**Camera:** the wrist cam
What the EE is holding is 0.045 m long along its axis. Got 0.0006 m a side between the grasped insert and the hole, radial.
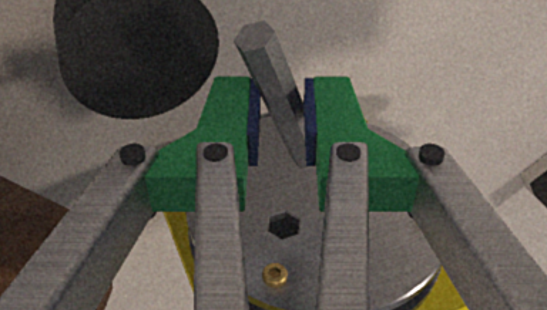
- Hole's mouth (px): [283, 224]
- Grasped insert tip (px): [307, 154]
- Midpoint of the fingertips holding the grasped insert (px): [282, 92]
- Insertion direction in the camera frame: [-0.04, 0.76, 0.64]
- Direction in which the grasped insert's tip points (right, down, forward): [0.27, 0.57, 0.78]
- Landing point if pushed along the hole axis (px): [300, 217]
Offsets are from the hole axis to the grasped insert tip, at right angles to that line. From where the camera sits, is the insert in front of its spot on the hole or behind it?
behind
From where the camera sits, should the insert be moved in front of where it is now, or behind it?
in front
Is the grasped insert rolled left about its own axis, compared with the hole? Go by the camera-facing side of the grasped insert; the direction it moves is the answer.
Yes
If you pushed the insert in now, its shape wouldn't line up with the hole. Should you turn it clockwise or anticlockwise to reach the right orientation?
Turn it anticlockwise.
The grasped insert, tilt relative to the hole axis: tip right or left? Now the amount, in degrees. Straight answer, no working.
16.8 degrees right
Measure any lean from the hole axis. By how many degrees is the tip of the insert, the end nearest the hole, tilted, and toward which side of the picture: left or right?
16.8° to the right
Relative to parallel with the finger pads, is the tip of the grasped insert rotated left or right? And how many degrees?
15.5 degrees right
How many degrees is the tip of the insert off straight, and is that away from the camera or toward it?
15.1°, away from the camera
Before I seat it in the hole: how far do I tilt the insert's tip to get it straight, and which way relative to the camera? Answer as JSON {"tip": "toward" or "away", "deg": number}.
{"tip": "toward", "deg": 15.1}
